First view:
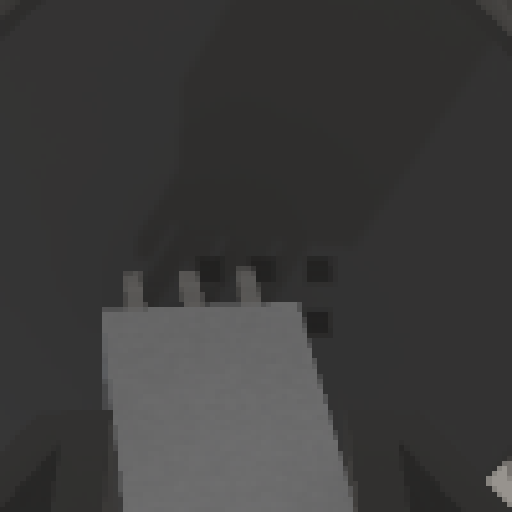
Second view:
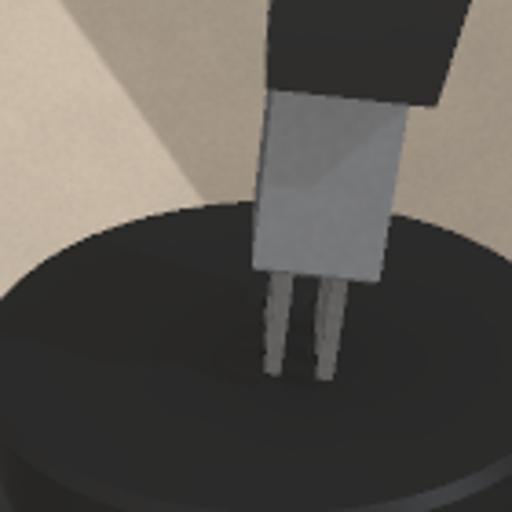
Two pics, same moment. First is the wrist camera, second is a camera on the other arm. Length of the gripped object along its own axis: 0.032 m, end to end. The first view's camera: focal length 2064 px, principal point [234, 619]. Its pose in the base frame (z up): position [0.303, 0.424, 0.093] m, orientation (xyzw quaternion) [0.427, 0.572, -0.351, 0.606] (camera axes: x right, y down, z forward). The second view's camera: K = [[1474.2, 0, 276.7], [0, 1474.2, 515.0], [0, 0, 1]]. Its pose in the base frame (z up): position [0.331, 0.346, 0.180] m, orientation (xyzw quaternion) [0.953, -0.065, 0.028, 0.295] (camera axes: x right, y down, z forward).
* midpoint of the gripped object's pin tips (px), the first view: [188, 303]
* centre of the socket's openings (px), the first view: [263, 297]
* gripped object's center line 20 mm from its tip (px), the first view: [220, 473]
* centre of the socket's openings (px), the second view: [295, 325]
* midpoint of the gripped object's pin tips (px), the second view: [297, 350]
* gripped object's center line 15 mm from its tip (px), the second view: [328, 136]
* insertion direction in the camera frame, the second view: [0.00, 0.79, 0.62]
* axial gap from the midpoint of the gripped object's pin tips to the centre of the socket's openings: 0.8 mm
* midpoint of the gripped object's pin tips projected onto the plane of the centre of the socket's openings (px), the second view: [297, 360]
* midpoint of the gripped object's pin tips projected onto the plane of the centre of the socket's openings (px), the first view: [188, 298]
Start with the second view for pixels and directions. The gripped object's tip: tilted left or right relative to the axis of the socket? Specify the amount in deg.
left, 7°
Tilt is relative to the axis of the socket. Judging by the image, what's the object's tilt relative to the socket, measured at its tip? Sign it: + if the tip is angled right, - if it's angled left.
-7°
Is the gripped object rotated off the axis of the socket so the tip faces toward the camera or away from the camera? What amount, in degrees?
toward, 6°
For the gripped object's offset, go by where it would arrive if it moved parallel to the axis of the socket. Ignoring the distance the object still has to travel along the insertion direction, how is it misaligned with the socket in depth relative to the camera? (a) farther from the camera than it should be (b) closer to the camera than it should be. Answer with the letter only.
b
